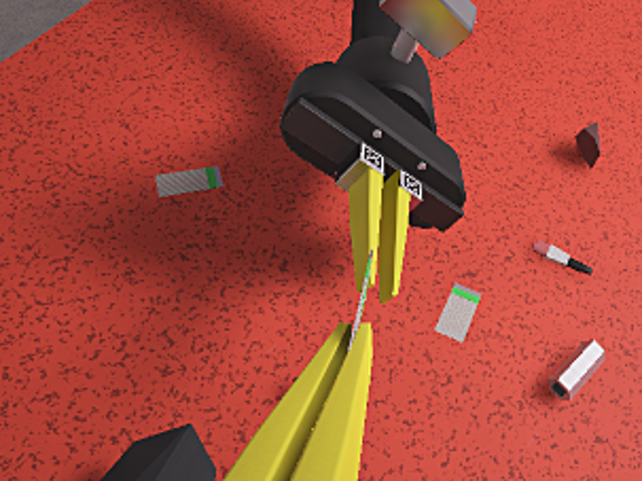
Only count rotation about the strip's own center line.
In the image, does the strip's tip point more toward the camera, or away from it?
Away
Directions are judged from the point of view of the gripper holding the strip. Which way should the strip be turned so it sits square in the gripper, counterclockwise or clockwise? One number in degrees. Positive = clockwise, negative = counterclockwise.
-13.3
